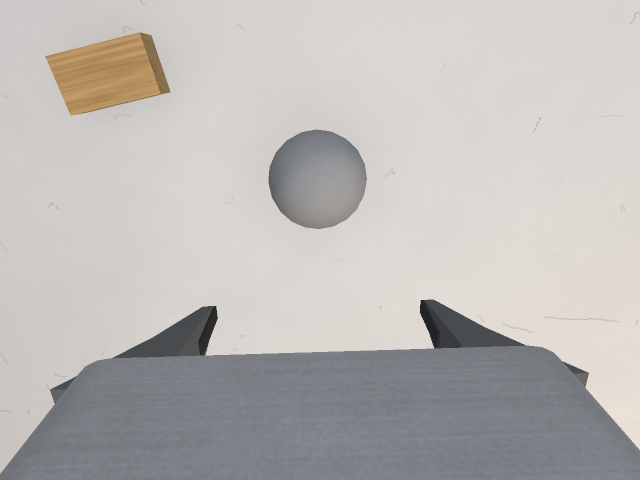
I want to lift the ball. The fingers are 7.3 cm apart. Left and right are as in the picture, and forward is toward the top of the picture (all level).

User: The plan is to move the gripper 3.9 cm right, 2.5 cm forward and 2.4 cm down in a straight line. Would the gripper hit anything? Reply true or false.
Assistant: false
